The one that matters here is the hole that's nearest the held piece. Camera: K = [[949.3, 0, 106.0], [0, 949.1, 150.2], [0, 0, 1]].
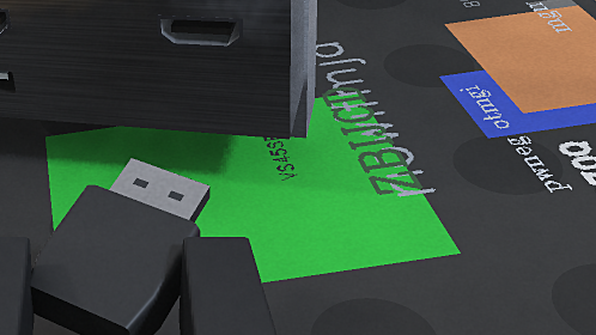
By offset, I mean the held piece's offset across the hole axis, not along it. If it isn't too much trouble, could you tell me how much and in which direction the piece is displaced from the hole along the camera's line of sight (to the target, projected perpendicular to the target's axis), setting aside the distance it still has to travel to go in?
7.7 mm away from the camera
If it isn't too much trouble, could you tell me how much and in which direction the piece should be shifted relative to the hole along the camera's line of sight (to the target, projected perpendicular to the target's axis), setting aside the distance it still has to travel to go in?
7.7 mm toward the camera
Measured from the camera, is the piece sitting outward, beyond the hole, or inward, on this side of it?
Outward
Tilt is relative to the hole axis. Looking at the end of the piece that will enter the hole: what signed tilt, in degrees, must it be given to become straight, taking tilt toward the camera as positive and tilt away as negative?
-16°
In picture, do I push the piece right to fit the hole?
No
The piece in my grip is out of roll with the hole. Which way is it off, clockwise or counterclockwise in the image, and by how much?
Clockwise, by 6°.
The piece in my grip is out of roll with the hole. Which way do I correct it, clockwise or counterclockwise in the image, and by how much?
Counterclockwise, by 6°.
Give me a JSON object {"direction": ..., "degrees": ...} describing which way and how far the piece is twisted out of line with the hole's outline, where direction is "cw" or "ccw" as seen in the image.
{"direction": "cw", "degrees": 6}
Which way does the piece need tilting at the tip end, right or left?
Left
